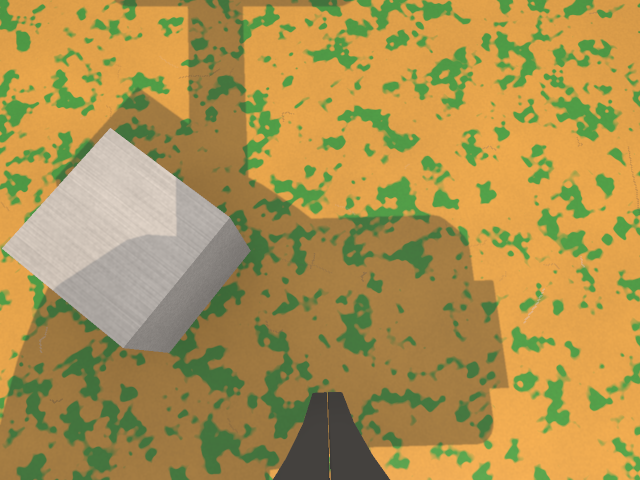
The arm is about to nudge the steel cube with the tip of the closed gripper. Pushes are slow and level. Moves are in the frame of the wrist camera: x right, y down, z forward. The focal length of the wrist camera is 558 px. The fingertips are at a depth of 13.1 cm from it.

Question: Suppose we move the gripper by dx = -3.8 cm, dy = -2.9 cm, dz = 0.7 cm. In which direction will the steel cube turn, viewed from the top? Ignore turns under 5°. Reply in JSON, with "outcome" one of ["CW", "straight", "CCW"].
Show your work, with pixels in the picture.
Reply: The push goes from [327, 402] to [172, 274].
In the picture, it goes mostly left.
The center of mass is at [142, 249]. Projected to the push's height, it's at [146, 252].
The push's line passes through the center of mass.
Pushing left, through the center of mass, slides it with almost no turn.
Answer: {"outcome": "straight"}
